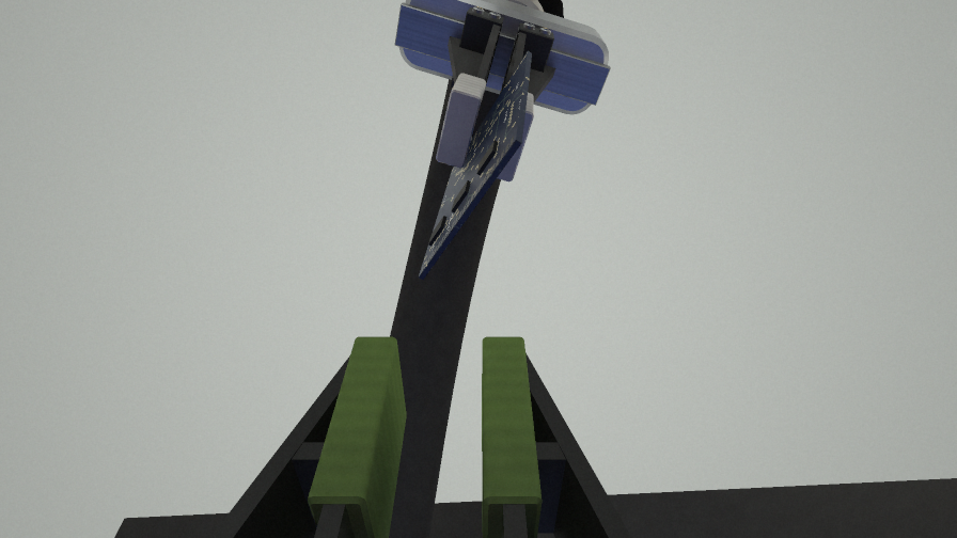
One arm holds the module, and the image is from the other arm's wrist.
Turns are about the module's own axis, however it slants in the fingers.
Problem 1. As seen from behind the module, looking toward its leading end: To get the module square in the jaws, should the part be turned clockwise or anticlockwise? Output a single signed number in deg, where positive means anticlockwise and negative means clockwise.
-16
